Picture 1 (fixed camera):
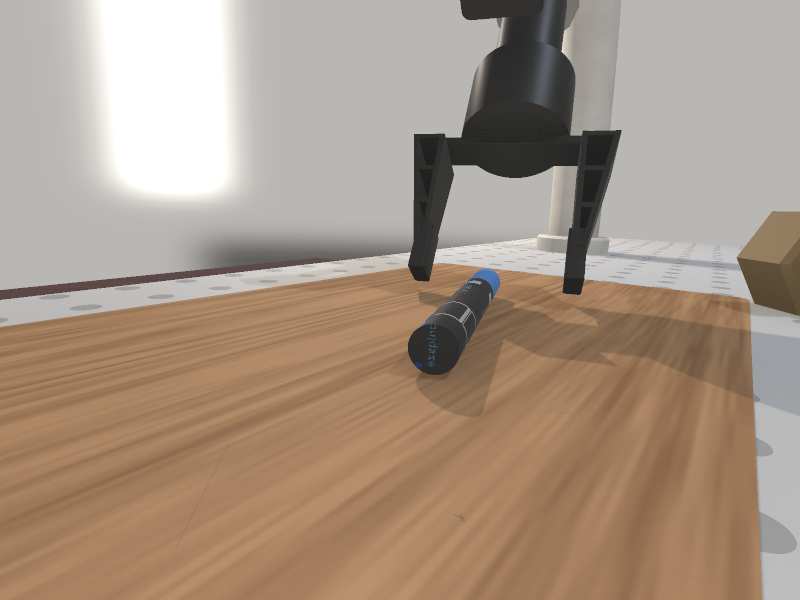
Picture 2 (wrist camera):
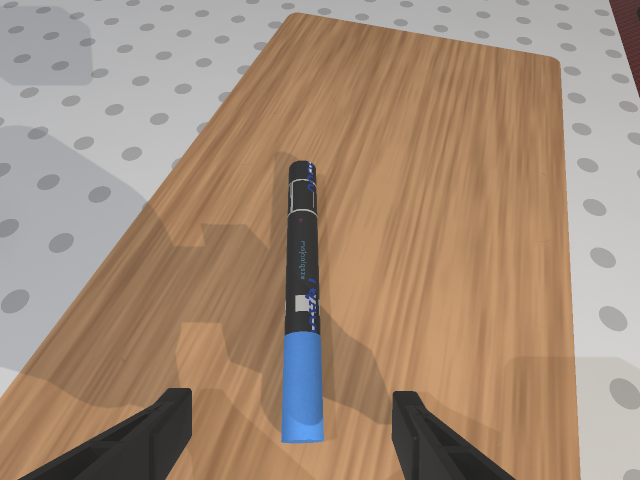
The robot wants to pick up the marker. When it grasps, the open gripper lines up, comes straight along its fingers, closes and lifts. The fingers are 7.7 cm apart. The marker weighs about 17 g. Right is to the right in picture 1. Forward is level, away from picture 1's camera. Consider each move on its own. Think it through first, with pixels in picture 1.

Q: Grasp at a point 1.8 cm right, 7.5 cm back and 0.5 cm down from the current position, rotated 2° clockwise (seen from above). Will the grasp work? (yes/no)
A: Open fingertips: [478, 312] and [679, 335]
Their height above the table: 0.6 cm
Way in: a finger hits the marker at [474, 283].
Answer: no

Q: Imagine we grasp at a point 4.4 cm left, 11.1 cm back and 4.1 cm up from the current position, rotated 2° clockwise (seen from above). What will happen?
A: Open fingertips: [323, 199] and [562, 206]
Their height above the table: 5.2 cm
Way in: clear.
Between the pads: nothing. They close 5.4 cm to the side of it.
Answer: The fingers miss it, and close on air.

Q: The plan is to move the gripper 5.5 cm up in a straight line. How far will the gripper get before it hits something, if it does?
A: Path of the gripper's tip: [491, 279] to [499, 180]
Height above the table: 1.1 cm to 6.6 cm
Nothing is in the way.
Answer: All the way

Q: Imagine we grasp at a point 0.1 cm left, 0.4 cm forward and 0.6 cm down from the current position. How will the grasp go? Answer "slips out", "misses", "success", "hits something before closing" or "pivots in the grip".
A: Open fingertips: [424, 283] and [558, 294]
Their height above the table: 0.5 cm
Way in: a finger hits the table at [572, 303].
Answer: hits something before closing

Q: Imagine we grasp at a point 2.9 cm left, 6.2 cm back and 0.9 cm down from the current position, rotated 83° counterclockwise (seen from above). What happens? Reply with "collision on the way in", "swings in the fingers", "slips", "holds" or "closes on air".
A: Open fingertips: [417, 342] and [477, 305]
Their height above the table: 0.2 cm
Way in: a finger hits the marker at [471, 278].
Answer: collision on the way in
